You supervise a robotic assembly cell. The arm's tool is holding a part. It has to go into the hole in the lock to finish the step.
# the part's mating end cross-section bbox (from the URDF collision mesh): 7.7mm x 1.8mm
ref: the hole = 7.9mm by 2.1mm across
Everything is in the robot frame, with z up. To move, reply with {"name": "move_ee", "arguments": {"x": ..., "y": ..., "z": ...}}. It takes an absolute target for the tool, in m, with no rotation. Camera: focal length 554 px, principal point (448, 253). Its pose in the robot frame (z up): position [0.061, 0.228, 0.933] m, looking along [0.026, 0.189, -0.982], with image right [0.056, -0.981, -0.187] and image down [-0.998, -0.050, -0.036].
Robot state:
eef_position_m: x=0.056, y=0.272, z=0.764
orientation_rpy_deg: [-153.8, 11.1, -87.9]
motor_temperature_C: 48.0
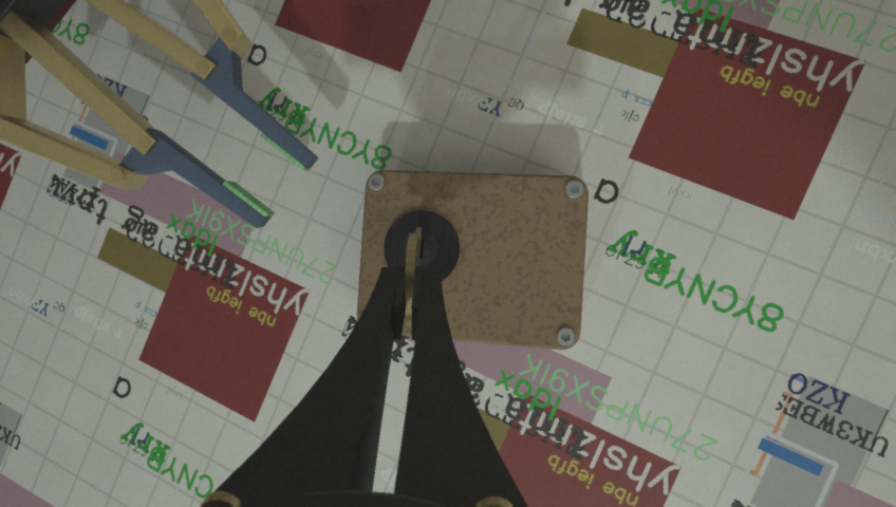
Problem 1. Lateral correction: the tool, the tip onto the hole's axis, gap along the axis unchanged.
{"name": "move_ee", "arguments": {"x": 0.049, "y": 0.272, "z": 0.764}}
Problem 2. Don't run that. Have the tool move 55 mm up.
{"name": "move_ee", "arguments": {"x": 0.056, "y": 0.272, "z": 0.819}}
